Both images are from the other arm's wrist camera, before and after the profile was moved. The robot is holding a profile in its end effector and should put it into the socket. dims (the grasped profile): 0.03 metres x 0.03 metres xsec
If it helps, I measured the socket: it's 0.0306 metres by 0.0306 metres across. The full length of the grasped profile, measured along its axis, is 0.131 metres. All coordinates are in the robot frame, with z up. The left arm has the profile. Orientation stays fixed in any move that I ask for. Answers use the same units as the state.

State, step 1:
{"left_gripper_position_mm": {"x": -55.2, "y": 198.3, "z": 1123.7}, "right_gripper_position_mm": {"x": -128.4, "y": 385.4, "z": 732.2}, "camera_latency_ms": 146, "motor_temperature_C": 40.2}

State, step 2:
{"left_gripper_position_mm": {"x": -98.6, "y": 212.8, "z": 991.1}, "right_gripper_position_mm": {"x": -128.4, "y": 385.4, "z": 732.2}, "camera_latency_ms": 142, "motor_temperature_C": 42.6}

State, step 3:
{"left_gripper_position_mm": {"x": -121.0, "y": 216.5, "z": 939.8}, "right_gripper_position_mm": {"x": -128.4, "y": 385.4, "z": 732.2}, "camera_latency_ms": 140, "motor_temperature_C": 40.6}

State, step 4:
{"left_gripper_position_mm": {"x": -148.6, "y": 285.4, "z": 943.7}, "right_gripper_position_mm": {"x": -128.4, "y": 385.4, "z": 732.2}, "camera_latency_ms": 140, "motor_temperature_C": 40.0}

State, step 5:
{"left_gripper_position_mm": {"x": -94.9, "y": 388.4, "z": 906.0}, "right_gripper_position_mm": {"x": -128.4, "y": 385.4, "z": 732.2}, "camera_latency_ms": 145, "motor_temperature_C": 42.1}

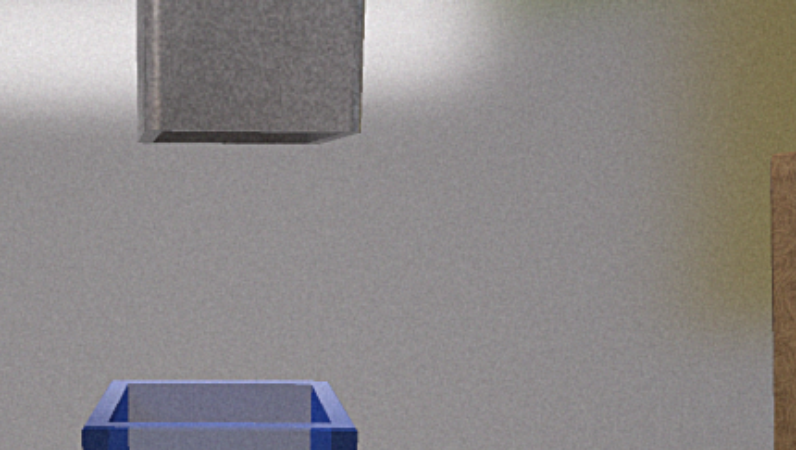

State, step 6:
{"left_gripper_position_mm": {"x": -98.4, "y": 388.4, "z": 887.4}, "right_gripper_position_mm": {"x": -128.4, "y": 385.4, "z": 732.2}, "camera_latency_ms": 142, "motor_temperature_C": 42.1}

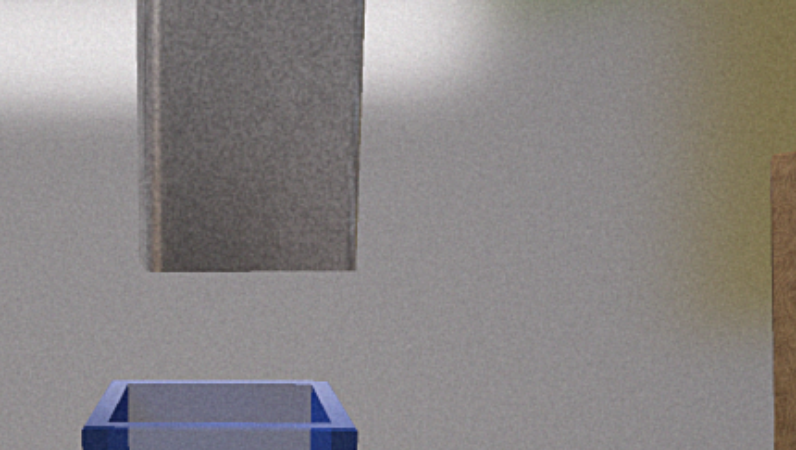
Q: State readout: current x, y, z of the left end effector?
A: {"x": -98.4, "y": 388.4, "z": 887.4}
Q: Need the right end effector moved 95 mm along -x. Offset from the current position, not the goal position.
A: {"x": -95.0, "y": 0.0, "z": 0.0}
